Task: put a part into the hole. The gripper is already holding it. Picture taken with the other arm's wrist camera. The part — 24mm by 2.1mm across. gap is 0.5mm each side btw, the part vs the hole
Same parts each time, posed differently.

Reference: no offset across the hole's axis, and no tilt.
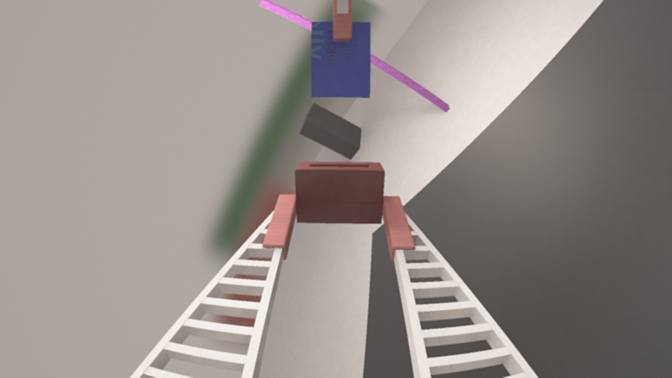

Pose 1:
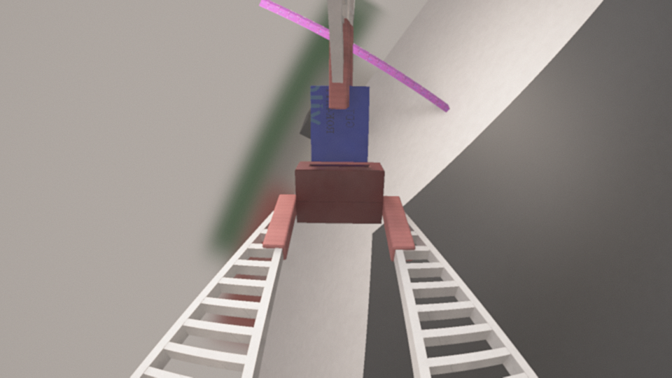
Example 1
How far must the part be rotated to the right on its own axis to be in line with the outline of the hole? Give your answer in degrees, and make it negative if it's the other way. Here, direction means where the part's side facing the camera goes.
0.0
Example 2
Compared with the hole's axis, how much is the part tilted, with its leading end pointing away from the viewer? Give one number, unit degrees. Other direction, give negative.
-0.1
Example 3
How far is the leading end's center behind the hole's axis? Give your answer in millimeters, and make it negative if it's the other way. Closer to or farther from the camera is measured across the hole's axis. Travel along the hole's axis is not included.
0
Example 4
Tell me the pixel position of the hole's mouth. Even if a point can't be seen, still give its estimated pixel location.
(339, 165)
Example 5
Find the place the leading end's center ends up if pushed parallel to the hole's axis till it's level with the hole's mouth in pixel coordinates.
(339, 165)
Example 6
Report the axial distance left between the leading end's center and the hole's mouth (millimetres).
2 mm
